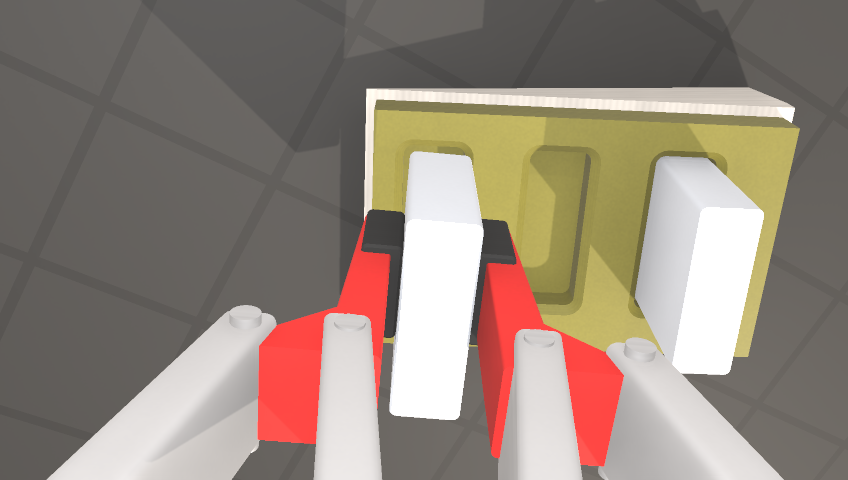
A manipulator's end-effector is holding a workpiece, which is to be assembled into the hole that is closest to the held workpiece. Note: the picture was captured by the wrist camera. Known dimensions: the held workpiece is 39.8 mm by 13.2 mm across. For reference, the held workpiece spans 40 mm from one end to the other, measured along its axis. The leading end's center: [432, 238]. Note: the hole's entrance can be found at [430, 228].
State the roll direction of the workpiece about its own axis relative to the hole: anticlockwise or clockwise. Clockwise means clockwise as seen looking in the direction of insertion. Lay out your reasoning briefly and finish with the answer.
Across its leading end, its midline runs from [404, 236] to [460, 241]
Matched to the hole, that would run from [404, 237] to [460, 239]
So it's rolled about 3° clockwise
Answer: Clockwise

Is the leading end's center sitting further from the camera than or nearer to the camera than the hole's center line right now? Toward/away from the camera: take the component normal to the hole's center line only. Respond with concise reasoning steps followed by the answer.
Leading end at [432, 238], hole at [430, 228]
Gap along the axis ≈ 20.7 mm
Pushed straight in, it lands at [431, 205]
Its miss has a component of 23.0 px nearer to the camera
Scale that way ≈ 3.77 px/mm
Offset = 23.0 / 3.77 = 6.1 mm
Answer: Nearer
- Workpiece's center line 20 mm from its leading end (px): [433, 277]
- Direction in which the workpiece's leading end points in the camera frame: [0.00, -0.39, 0.92]
